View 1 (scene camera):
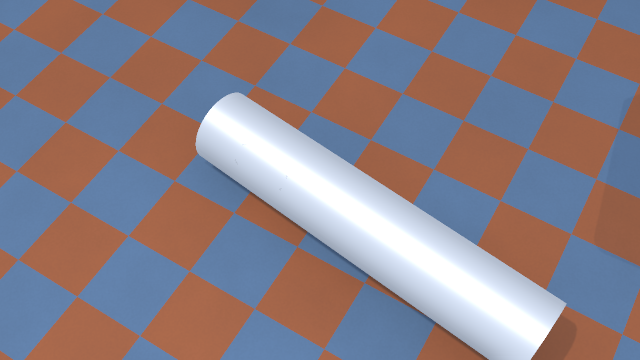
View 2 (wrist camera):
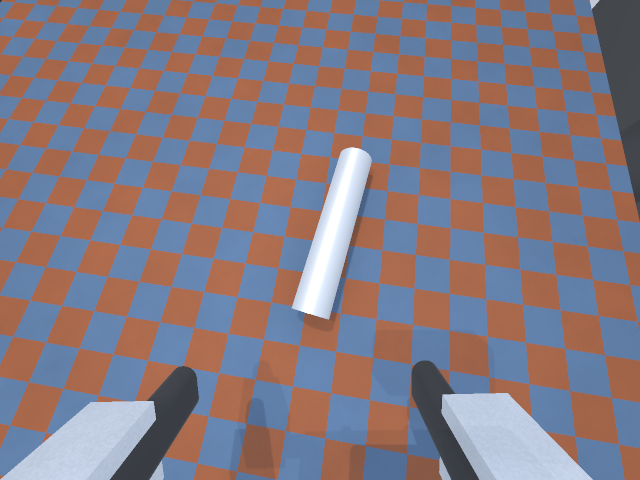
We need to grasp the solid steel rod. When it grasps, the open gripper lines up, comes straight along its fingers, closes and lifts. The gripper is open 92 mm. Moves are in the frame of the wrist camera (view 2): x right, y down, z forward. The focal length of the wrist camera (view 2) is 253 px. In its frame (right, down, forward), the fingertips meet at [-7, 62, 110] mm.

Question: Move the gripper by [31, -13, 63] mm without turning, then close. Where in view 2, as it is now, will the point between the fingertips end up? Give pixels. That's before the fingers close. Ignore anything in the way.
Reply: [355, 312]

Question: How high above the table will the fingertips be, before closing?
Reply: 13 mm

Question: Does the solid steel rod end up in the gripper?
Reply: No.
